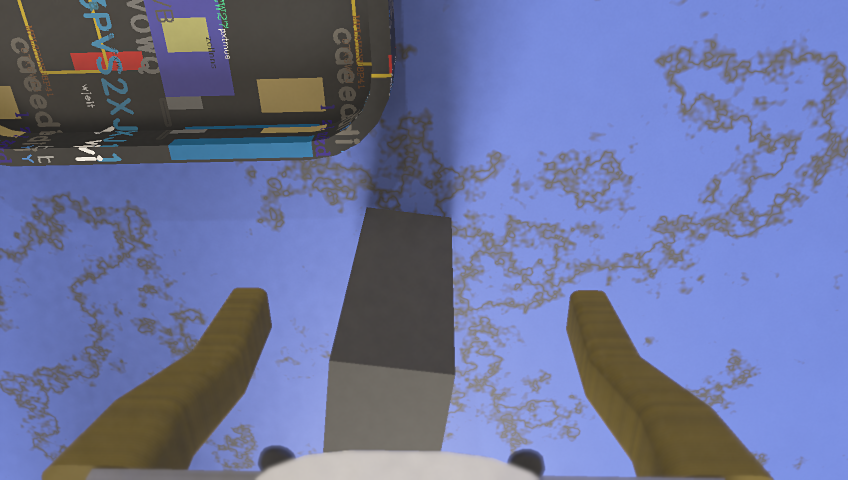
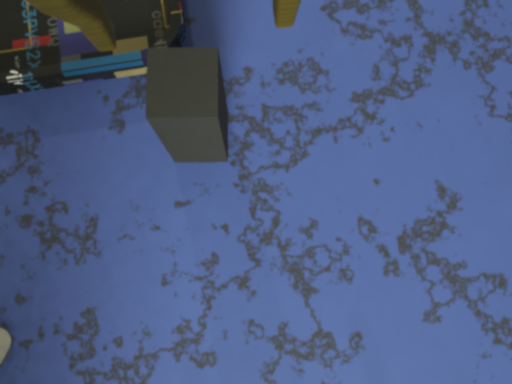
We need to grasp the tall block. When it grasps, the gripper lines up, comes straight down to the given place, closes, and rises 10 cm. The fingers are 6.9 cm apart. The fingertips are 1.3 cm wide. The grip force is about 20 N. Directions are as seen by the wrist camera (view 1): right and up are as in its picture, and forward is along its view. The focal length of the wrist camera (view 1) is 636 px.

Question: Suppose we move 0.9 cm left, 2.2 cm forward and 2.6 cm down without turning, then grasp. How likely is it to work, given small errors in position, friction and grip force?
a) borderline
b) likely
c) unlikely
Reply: b
